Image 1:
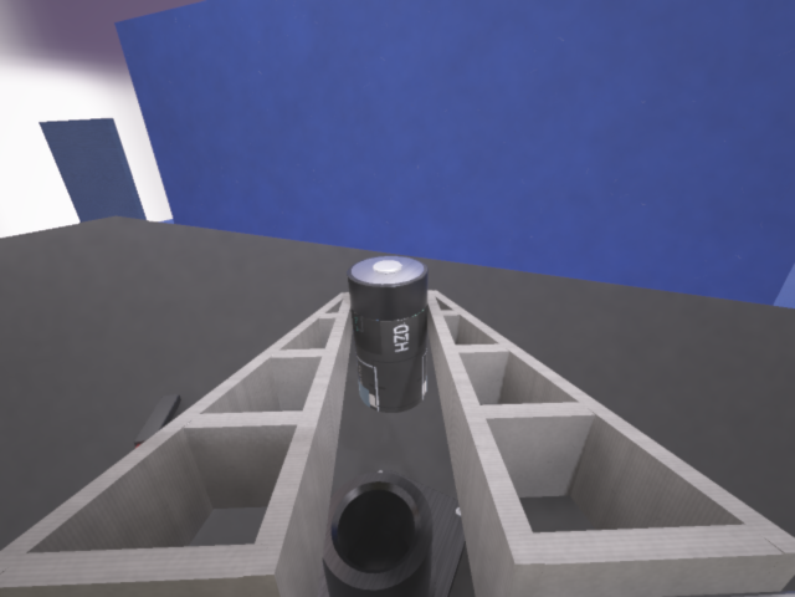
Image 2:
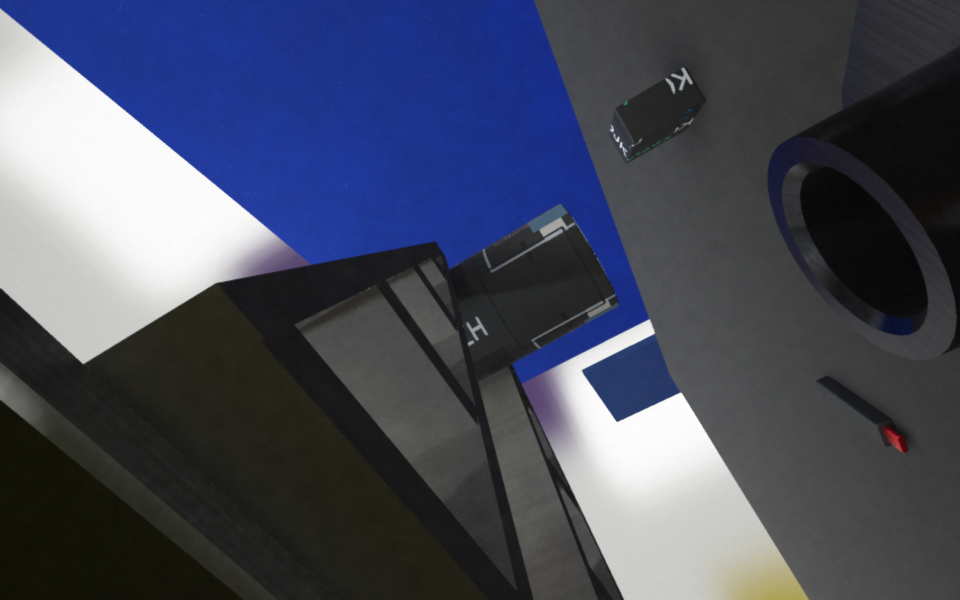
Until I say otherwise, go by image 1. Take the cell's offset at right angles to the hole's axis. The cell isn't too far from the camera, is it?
Yes, it is.

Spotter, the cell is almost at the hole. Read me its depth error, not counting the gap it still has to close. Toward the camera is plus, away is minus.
-29.4 mm

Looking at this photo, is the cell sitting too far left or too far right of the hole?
It's sitting too far right.
